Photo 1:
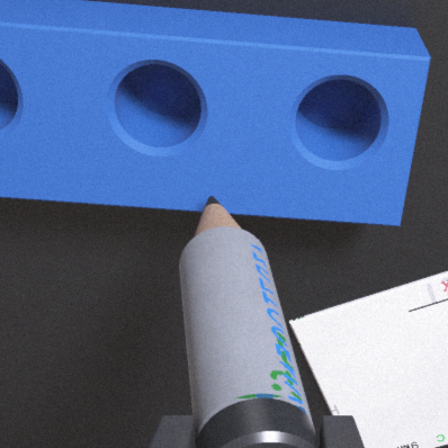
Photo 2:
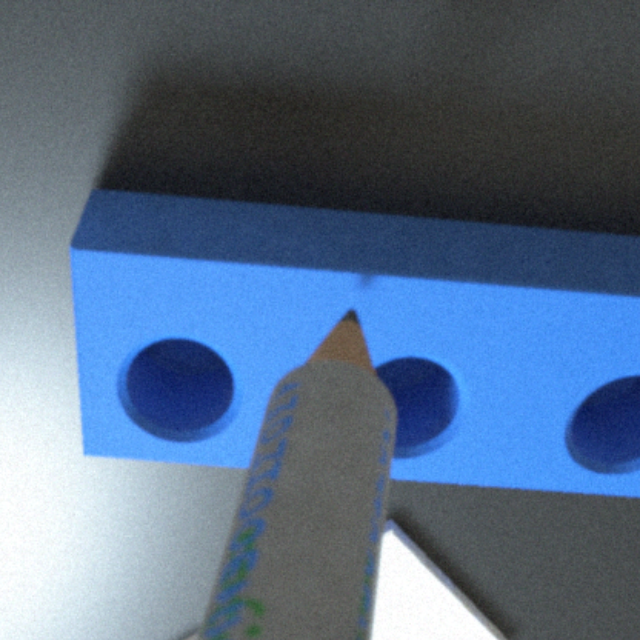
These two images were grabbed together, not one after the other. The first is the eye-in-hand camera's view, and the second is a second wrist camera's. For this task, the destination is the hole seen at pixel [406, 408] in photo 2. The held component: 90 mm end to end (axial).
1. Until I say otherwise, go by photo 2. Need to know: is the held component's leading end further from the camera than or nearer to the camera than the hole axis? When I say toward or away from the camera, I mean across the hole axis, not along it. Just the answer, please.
nearer
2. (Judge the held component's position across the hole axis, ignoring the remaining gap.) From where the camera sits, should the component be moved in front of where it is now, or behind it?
behind
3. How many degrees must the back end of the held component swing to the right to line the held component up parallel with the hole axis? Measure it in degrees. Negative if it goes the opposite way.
8.7
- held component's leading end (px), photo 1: x=211, y=199
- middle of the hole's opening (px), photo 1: x=157, y=109
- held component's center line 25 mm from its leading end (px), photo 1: x=221, y=253
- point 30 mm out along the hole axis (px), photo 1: x=136, y=165
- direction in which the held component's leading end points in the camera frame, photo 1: [-0.15, -0.54, 0.83]
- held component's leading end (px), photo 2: x=351, y=313
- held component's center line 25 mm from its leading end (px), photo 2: x=335, y=397
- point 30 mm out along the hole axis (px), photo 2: x=426, y=515
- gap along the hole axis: 4 mm
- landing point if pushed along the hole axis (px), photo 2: x=350, y=303
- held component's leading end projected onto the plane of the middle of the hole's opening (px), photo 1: x=212, y=192
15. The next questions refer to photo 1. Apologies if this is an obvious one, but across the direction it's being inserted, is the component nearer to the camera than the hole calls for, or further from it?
further
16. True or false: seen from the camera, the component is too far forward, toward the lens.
False
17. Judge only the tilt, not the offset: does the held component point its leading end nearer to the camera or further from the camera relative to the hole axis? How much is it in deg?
2.6° further
